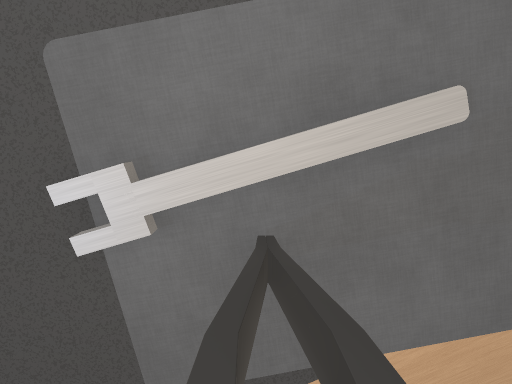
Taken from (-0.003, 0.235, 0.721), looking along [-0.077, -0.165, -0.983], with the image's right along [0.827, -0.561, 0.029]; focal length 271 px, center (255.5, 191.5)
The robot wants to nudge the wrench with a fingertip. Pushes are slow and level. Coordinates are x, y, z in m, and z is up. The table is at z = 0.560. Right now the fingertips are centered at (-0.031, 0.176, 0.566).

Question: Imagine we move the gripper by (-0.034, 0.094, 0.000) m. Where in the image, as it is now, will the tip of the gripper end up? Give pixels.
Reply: (122, 155)

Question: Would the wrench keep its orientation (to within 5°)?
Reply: No

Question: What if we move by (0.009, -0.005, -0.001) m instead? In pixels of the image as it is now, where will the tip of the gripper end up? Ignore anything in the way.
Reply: (282, 248)

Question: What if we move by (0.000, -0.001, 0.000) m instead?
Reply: (267, 253)
